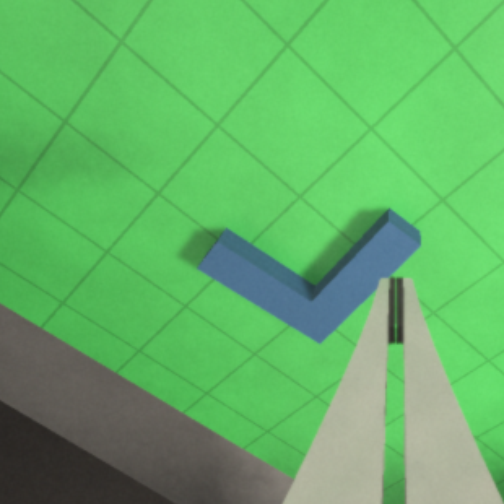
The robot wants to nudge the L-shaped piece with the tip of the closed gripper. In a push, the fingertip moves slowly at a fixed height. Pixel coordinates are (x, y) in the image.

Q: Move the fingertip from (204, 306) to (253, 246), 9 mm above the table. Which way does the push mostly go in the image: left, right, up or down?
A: up

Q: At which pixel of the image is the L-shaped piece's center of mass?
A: (314, 278)

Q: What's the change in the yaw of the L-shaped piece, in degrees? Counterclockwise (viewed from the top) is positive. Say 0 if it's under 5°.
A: -26
